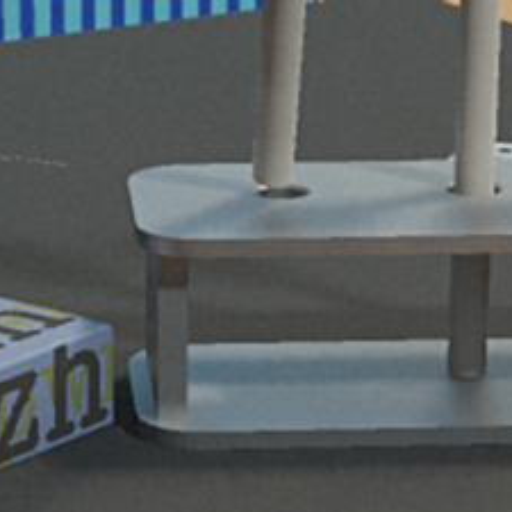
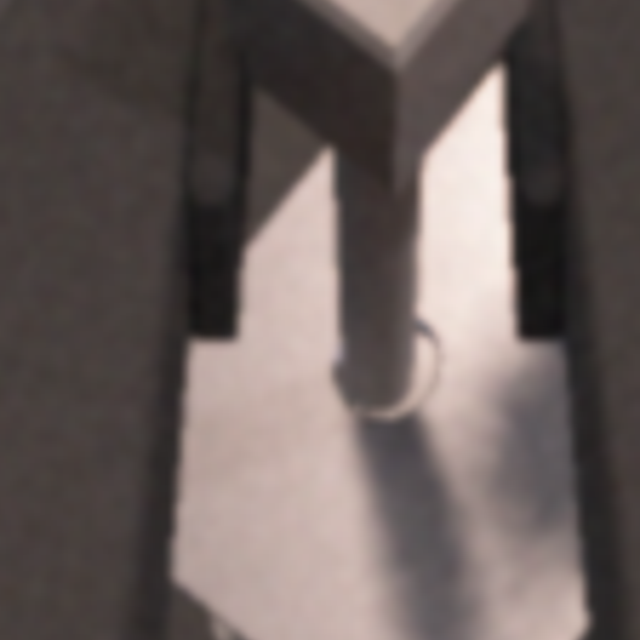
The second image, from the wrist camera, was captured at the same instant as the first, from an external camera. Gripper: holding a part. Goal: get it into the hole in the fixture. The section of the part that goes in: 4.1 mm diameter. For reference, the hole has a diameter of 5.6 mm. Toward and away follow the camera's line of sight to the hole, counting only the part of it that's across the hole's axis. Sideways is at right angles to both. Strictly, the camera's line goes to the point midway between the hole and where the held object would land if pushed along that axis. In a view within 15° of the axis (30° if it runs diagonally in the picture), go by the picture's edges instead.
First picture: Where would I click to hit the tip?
(271,177)
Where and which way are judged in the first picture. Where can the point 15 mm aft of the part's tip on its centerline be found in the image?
(281,47)
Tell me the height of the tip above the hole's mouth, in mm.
1.7 mm
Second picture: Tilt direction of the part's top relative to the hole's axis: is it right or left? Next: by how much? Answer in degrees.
Right, 7.5°
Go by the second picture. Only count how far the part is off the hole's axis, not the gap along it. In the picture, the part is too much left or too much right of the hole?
Too much left
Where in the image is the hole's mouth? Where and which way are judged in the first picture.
(281,191)
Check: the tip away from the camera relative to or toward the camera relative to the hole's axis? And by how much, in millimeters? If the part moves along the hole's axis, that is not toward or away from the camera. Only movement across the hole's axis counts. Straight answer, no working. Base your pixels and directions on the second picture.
Toward, 1.2 mm
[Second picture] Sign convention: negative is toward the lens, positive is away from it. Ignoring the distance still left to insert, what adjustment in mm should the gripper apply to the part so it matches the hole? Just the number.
1.2
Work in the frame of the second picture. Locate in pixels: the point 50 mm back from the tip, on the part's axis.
(378,49)
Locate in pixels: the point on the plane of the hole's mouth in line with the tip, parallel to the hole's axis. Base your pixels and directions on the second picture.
(385,388)
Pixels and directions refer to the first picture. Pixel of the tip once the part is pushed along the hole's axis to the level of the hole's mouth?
(271,193)
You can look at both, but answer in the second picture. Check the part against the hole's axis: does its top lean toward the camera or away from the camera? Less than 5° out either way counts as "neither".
Toward
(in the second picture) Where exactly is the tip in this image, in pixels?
(377,375)
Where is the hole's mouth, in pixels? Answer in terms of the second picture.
(386,364)
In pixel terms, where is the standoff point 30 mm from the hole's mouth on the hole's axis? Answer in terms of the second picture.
(226,91)
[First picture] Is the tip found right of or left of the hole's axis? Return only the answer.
Left
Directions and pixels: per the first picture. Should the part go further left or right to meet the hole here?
right
